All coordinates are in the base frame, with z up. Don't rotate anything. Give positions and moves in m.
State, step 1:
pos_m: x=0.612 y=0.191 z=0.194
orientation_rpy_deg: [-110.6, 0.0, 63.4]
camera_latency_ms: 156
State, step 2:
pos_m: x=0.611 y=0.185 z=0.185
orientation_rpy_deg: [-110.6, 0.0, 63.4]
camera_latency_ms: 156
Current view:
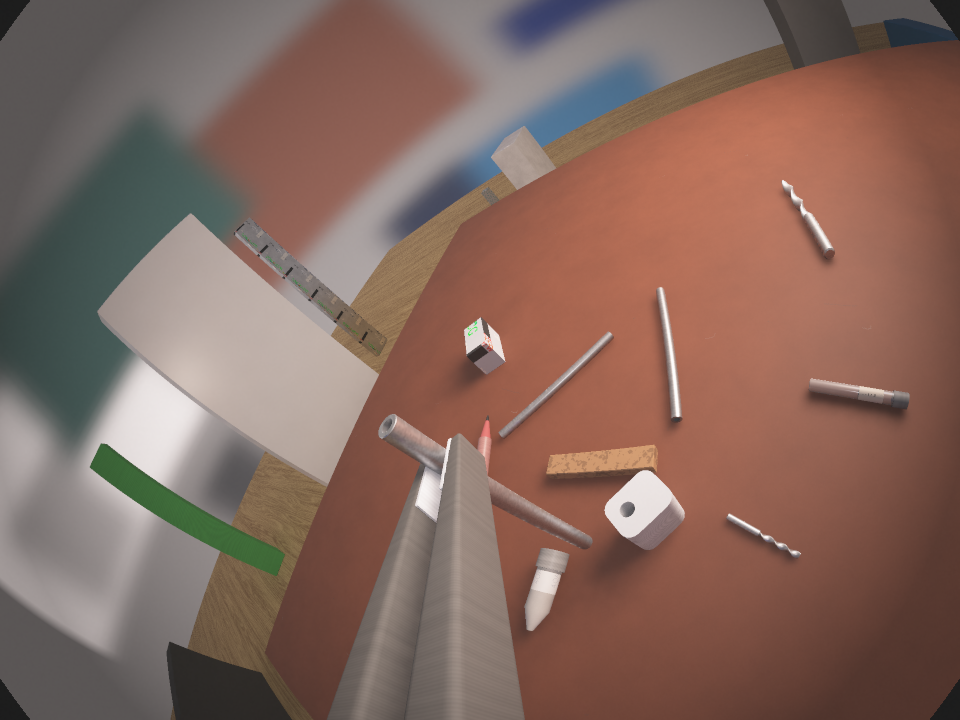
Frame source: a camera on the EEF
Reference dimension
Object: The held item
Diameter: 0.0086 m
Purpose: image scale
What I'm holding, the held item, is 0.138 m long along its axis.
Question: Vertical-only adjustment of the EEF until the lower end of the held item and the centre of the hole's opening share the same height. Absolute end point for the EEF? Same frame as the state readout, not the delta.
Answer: x=0.611 y=0.185 z=0.183

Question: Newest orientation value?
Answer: [-110.6, 0.0, 63.4]
